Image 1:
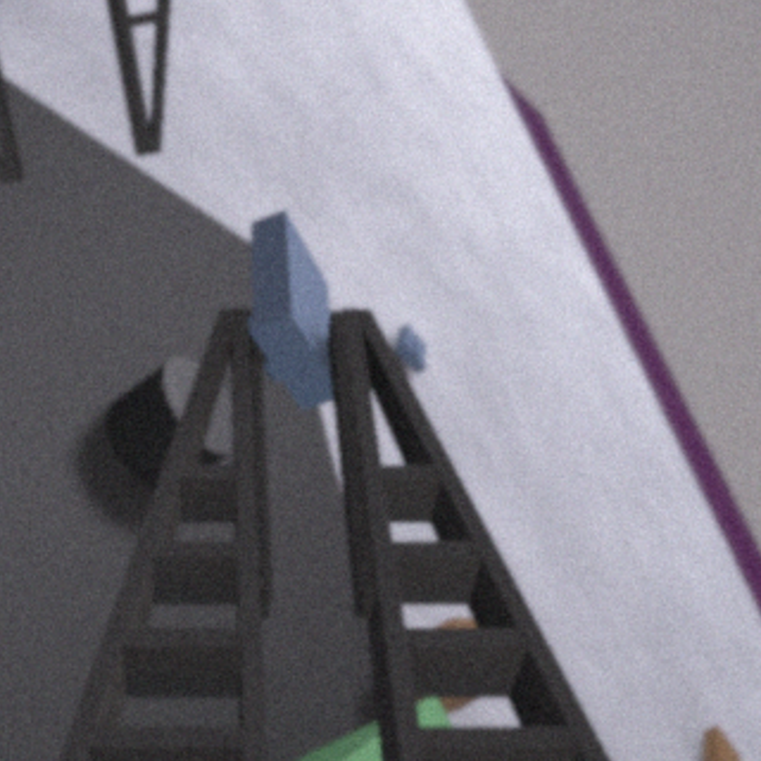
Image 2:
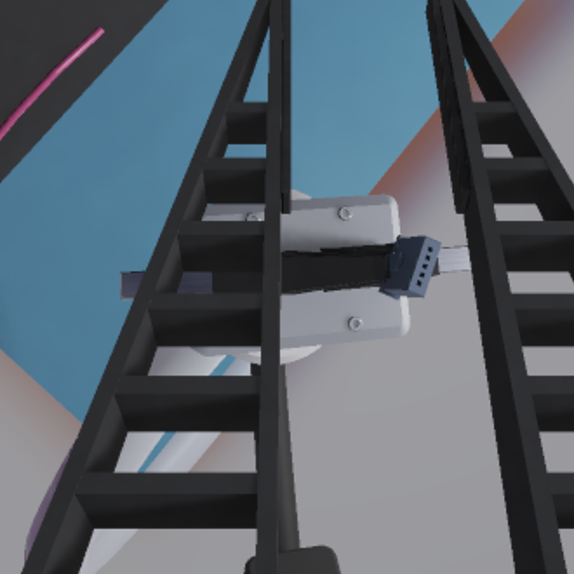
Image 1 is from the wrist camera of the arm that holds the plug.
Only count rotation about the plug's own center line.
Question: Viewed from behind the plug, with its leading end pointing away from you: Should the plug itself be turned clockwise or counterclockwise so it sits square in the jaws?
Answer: clockwise
